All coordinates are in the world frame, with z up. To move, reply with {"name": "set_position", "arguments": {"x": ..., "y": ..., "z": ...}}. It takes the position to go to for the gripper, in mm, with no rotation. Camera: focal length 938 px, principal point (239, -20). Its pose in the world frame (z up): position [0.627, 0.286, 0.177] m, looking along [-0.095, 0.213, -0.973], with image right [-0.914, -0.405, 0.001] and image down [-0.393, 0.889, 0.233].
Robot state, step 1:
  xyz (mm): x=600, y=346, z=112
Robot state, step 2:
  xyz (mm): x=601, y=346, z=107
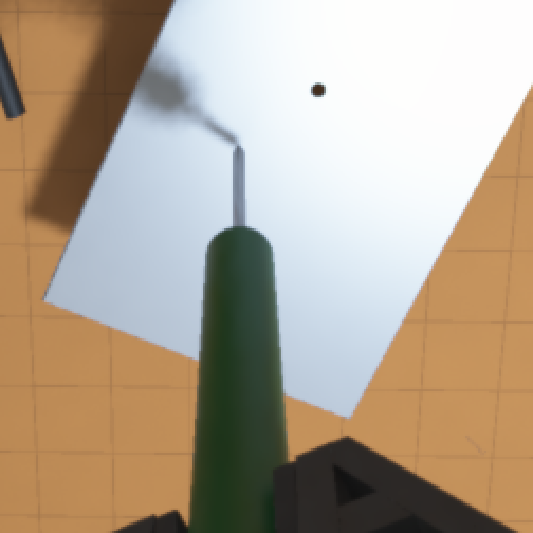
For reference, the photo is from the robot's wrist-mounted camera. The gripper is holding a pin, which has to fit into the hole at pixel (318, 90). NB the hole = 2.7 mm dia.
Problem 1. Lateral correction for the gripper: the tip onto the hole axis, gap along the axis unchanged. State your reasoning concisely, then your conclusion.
Now at x=601, y=346, z=107
Move by x=-8, y=-15, z=0
x: 601 - 8 = 593
y: 346 - 15 = 331
z: 107 + 0 = 107
Answer: {"name": "set_position", "arguments": {"x": 593, "y": 331, "z": 107}}
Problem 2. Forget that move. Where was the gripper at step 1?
x=600, y=346, z=112
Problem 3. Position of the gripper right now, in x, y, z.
x=601, y=346, z=107
